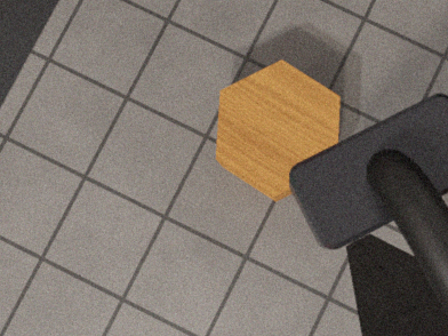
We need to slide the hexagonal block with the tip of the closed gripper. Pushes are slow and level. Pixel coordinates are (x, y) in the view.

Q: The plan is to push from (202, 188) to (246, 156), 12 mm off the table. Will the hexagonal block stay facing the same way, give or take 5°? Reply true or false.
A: true
